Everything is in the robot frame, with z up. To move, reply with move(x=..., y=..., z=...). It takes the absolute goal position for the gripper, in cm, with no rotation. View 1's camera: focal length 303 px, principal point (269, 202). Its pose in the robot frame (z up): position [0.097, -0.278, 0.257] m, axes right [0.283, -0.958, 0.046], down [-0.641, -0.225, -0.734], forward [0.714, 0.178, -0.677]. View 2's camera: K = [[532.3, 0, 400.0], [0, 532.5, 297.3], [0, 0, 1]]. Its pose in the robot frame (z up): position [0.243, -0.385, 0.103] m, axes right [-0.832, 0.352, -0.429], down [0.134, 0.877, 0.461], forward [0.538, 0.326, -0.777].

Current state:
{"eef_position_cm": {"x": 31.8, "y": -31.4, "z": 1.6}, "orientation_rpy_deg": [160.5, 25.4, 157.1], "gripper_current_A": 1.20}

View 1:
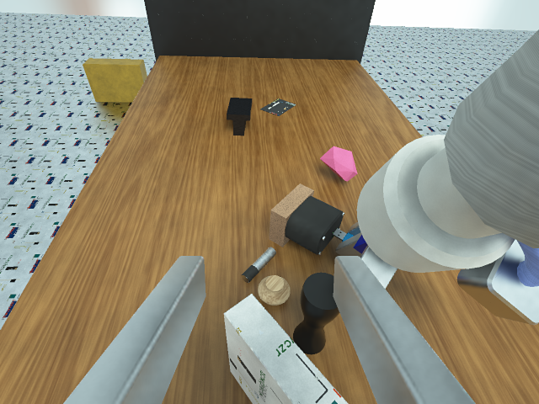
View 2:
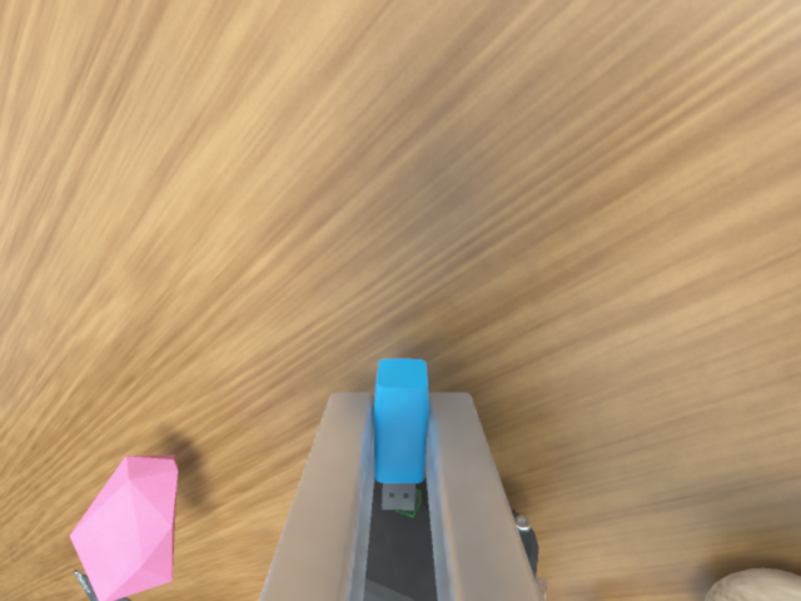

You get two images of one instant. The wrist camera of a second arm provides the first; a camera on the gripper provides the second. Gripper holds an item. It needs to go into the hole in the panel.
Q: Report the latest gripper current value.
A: 1.20 A
